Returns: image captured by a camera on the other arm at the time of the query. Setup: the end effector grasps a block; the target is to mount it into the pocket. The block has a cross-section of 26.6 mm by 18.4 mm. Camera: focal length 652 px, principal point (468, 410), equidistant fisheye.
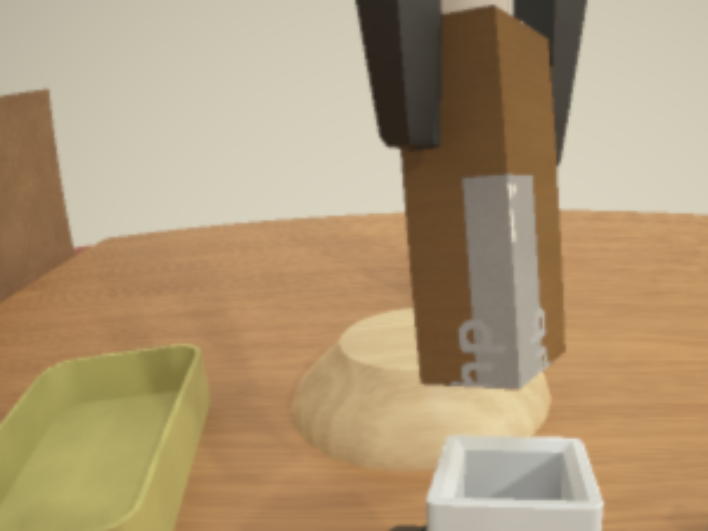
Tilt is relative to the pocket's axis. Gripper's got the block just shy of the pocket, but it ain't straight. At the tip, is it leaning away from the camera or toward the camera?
Away
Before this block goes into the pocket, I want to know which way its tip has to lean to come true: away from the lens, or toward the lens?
Toward the lens
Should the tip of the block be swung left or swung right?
It should be swung left.
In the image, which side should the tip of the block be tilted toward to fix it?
Left
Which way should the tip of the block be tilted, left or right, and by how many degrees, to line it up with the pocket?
Left, 4 degrees
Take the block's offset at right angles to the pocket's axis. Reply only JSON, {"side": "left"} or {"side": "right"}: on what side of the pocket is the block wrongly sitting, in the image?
{"side": "left"}
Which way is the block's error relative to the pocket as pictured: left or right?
Left
